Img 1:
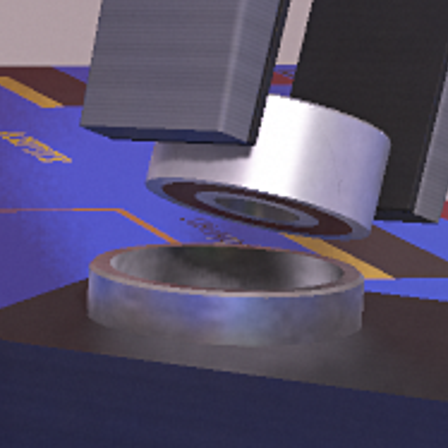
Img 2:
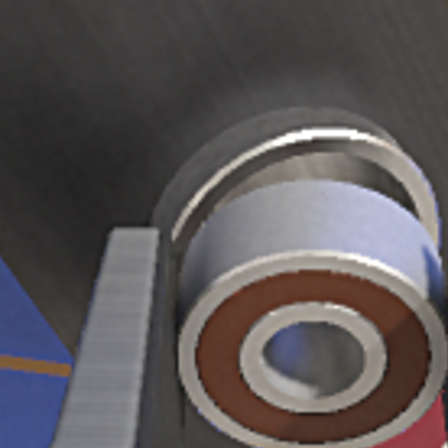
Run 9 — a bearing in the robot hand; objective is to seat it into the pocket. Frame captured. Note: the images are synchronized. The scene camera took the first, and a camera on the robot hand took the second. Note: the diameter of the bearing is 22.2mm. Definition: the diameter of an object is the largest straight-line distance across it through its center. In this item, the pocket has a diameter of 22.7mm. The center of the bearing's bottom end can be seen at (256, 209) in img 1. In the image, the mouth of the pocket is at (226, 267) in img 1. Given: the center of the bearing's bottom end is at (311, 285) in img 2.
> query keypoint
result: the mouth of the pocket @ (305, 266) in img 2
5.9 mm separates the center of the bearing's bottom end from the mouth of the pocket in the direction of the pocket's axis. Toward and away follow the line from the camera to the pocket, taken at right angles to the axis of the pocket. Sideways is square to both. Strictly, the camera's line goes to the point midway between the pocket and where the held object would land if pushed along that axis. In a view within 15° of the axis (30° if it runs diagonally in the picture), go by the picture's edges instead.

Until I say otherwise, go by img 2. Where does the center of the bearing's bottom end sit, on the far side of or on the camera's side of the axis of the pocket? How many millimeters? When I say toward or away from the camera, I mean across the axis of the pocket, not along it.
Camera's side, 2.6 mm
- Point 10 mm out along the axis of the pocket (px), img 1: (232, 164)
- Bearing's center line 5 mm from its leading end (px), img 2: (312, 324)
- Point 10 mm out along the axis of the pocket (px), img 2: (347, 327)
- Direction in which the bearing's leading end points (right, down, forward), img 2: [0.01, -0.56, 0.83]
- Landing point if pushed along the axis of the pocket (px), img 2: (287, 250)
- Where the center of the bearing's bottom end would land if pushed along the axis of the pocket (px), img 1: (253, 269)
